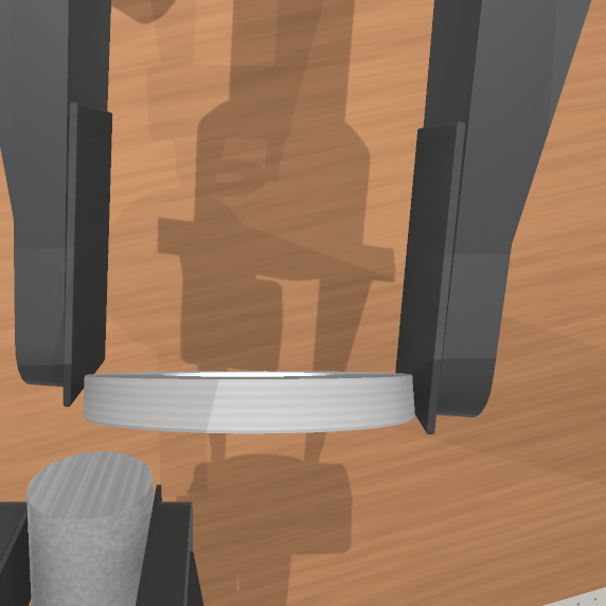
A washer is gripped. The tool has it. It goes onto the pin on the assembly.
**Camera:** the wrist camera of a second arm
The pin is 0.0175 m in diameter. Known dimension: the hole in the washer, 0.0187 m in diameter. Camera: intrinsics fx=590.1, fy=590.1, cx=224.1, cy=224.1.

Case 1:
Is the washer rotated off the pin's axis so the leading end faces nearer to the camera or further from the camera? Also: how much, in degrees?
Nearer, 19.7°

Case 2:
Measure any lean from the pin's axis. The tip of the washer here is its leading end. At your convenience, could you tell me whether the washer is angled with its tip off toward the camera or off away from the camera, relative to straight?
Toward

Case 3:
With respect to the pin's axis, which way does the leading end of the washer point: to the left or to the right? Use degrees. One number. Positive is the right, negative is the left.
-2.2

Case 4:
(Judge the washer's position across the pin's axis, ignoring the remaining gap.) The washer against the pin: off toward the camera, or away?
toward the camera

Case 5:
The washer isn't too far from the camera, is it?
No, it isn't.
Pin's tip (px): [91, 482]
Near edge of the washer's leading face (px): [282, 433]
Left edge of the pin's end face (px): [28, 486]
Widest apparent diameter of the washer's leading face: 330 px
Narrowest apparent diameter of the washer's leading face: 32 px
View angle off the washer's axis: 85.0°
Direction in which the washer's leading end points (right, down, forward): [0.00, 0.97, -0.22]
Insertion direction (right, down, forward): [0.00, 0.99, 0.12]
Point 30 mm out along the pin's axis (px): [85, 276]
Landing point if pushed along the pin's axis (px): [246, 588]
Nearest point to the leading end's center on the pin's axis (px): [87, 348]
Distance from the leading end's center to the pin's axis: 30 mm
